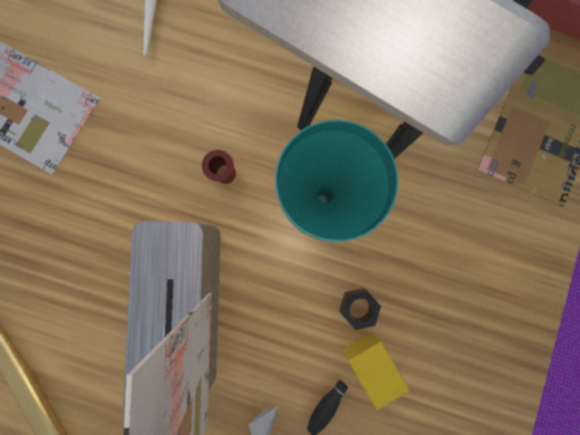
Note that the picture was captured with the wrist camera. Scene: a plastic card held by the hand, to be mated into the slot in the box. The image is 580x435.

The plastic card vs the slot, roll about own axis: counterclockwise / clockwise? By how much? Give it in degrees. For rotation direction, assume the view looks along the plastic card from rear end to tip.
0°
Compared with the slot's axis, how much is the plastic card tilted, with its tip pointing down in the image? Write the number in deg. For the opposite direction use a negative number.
0
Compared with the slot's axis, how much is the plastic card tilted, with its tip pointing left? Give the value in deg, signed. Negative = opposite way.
5
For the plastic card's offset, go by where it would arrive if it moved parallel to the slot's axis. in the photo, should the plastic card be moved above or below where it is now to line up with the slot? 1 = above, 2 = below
1
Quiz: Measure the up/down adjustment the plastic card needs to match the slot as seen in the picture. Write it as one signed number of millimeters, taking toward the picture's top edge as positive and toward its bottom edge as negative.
+3.6 mm
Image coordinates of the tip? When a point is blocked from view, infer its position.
(208, 356)
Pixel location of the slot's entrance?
(167, 340)
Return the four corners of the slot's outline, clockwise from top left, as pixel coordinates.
(167, 279), (173, 279), (168, 404), (161, 404)
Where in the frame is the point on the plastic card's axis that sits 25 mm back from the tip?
(196, 382)
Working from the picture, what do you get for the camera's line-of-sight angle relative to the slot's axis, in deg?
26
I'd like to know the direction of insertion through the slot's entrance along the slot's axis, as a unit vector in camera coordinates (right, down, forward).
[0.01, 0.07, 1.00]
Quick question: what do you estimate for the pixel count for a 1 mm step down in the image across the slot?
2.2
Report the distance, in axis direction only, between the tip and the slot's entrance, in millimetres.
9.6
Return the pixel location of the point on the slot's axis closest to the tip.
(159, 347)
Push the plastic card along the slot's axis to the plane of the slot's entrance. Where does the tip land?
(213, 349)
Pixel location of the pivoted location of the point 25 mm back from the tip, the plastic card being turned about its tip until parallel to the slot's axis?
(189, 382)
